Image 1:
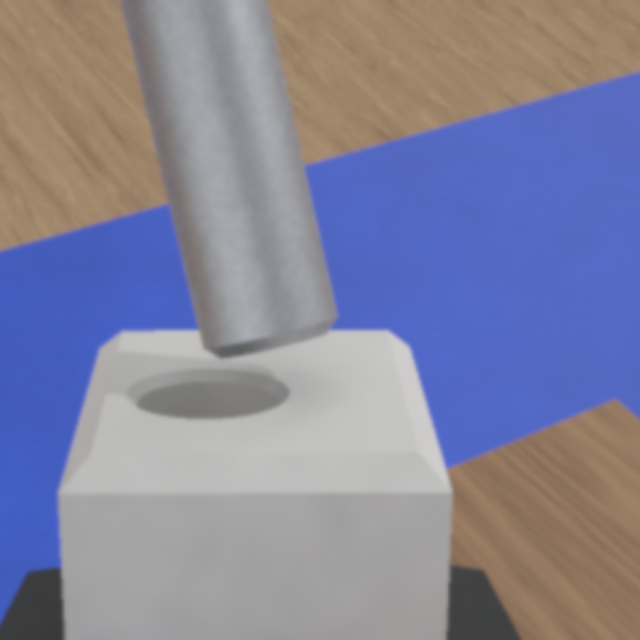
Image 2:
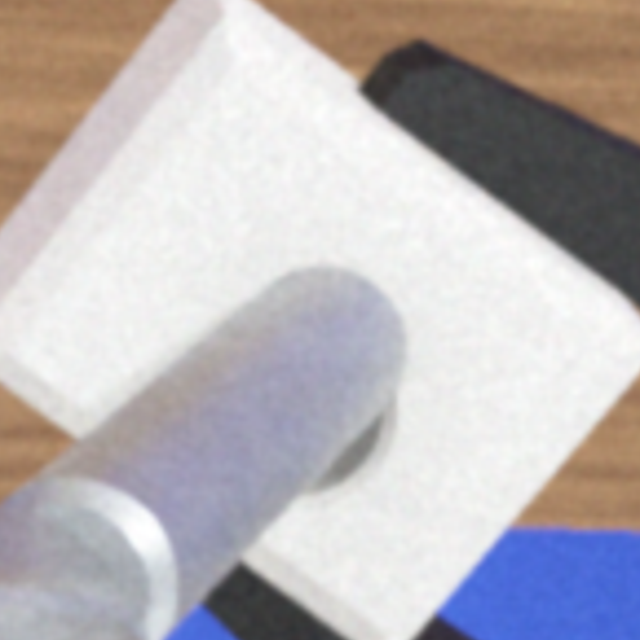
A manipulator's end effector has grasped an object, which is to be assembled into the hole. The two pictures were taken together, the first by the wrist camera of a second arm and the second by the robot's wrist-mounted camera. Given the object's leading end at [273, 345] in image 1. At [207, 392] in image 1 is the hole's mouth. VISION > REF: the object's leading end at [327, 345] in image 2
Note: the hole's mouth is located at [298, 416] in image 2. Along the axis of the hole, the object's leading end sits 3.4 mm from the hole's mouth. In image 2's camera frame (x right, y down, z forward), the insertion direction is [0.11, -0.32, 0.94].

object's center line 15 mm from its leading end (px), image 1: [232, 167]
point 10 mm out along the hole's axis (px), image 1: [206, 274]
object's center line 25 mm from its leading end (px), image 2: [228, 437]
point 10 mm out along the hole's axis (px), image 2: [308, 448]
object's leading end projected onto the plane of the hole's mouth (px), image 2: [323, 335]
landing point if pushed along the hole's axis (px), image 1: [273, 384]
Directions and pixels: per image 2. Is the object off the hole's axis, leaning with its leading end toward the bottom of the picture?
no
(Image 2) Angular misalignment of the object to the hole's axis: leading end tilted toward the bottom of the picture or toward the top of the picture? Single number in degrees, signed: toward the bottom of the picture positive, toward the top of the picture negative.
-3
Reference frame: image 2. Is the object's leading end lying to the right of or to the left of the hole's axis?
right
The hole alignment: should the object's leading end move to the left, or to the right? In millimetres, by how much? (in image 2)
left, 1.4 mm
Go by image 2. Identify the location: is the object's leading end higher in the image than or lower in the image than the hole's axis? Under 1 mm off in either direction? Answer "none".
higher
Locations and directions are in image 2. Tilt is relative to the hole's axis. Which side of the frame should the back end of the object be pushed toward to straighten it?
Right
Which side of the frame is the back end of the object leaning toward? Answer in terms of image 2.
Left
